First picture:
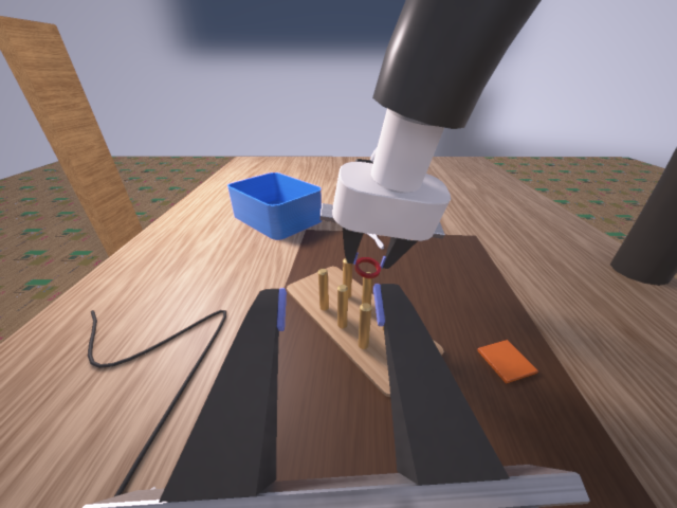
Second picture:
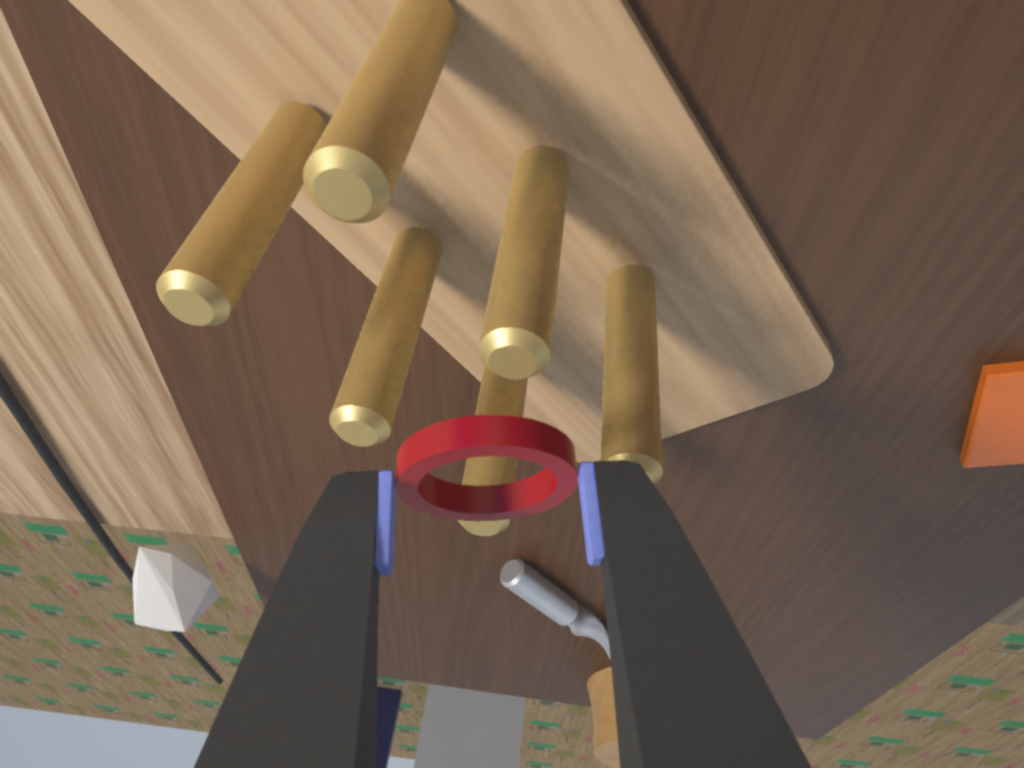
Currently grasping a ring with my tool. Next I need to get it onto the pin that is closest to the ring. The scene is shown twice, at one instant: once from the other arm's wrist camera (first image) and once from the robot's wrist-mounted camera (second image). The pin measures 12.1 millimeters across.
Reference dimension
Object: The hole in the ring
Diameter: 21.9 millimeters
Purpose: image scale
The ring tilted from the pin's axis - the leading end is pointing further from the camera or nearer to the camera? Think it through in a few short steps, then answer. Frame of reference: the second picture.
If it were straight, the ring would be seen about 54° from end-on
It's seen about 64° from end-on
Its back end leans 64 - 54 = 10° further from the camera, so its leading end points nearer to the camera
Answer: nearer
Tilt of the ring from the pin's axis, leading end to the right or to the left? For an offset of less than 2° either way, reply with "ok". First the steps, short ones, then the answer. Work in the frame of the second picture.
Leading end at (486, 457)
10 mm back along its center line: (488, 515)
If it were straight, that would be at (477, 510)
The difference has a component of 11.8 px to the right
At about 6.52 px/mm, that's 11.8 / 6.52 = 1.8 mm
Its back end leans asin(1.8 / 10) = 10° that way, so its leading end points to the left
Answer: left
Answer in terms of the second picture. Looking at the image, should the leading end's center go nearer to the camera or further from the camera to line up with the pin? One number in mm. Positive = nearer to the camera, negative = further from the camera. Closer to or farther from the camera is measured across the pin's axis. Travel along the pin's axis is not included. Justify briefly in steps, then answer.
The second picture: leading end at (486, 457), pin at (512, 362)
The first picture: leading end at (367, 269), pin at (368, 274)
Let g be the gap along the axis, d the offset away from the second picture's camera, and s the offset to the right in the second picture
s ≈ -1.8 mm
In the second picture it looks 15.8 mm out along the axis: 0.72 g + 0.69 d + 0.01 s = 15.8
In the first picture it looks 5.2 mm out along the axis: 0.8 g - 0.6 d + 0.01 s = 5.2
Solving: g = 13.3 mm, d = 9.0 mm
Answer: 9.0
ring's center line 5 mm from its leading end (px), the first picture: (368, 266)
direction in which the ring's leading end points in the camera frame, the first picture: [-0.16, 0.72, 0.67]
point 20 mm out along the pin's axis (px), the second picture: (497, 461)
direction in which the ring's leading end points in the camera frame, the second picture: [-0.05, -0.85, 0.53]
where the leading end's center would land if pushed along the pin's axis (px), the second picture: (496, 396)
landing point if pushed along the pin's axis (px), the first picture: (366, 278)
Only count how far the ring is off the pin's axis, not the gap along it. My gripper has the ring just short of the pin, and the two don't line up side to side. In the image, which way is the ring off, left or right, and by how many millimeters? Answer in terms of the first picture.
Left, 1.7 mm
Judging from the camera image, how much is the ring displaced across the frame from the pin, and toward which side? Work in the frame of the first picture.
1.7 mm toward the left
